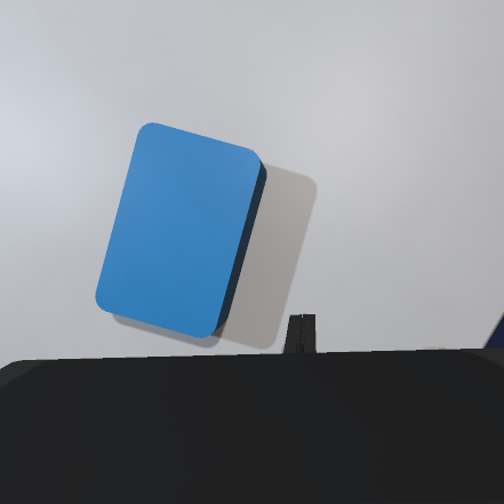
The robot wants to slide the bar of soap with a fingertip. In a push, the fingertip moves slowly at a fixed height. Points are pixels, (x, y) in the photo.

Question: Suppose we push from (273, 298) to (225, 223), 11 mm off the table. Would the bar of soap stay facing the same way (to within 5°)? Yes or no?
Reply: No
